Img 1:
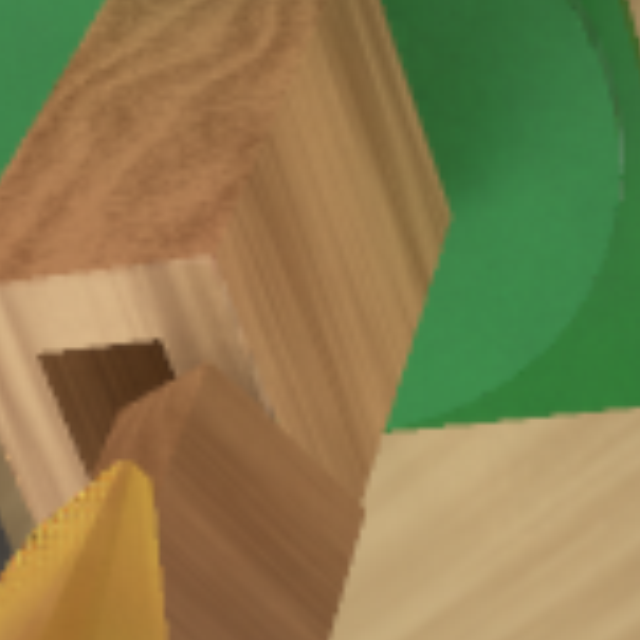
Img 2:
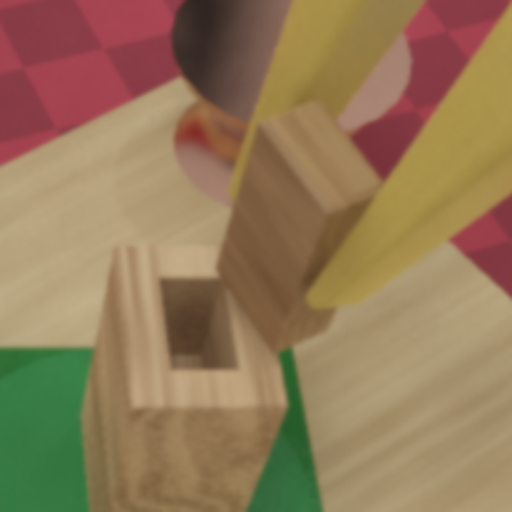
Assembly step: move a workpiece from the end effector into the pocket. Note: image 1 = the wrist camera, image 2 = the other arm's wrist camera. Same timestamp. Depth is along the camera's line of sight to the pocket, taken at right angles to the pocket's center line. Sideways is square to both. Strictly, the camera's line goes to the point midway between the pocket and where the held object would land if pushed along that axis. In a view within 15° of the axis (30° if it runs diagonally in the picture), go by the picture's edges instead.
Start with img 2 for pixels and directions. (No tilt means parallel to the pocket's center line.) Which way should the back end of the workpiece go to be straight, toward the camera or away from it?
Away from the camera, by 4°.

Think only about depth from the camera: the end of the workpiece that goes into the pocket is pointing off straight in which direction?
Away from the camera

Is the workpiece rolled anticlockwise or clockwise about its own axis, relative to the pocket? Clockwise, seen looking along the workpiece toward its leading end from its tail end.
Anticlockwise

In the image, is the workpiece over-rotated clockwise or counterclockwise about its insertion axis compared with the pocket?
counterclockwise

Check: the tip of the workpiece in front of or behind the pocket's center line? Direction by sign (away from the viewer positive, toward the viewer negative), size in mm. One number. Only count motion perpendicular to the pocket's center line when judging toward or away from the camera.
+5

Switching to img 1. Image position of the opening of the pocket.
(135, 439)

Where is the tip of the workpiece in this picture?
(245, 453)

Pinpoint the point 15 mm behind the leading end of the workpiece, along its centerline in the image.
(196, 593)

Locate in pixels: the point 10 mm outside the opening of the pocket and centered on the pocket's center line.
(100, 520)

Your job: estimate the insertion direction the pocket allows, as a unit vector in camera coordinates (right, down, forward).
[0.28, -0.49, 0.83]

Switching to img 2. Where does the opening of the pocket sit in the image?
(198, 322)

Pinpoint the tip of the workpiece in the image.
(269, 302)

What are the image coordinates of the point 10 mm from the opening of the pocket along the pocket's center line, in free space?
(208, 285)

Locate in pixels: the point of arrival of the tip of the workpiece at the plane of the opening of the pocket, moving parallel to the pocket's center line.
(264, 318)

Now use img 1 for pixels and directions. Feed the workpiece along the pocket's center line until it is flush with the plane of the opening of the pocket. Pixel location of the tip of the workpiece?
(258, 418)
